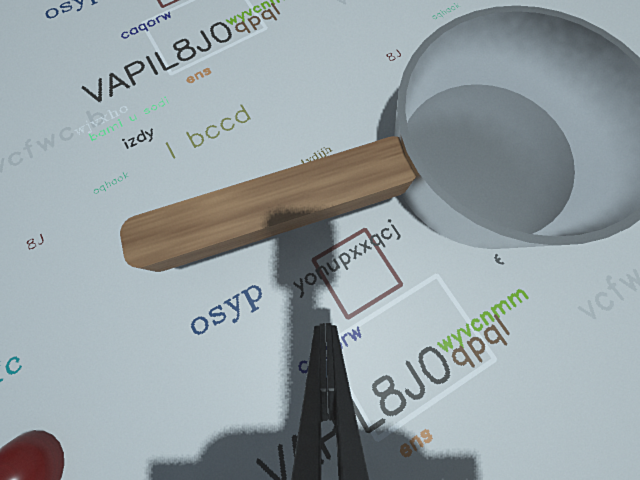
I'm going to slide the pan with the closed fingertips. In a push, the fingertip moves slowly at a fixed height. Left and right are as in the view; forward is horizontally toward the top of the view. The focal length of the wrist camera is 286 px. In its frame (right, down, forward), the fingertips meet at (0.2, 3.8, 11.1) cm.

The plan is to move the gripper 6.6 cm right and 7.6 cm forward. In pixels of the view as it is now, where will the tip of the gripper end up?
(472, 156)

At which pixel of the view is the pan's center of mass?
(477, 152)

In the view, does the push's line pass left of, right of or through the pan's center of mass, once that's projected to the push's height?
Through it

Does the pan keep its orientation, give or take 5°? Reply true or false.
true

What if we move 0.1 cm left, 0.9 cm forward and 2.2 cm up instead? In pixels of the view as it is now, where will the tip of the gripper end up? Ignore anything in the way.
(323, 313)

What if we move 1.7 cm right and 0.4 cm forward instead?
(368, 326)

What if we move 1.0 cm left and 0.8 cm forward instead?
(301, 315)

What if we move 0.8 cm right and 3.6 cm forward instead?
(344, 245)

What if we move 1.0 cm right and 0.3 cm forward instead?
(351, 328)

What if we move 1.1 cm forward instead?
(325, 307)
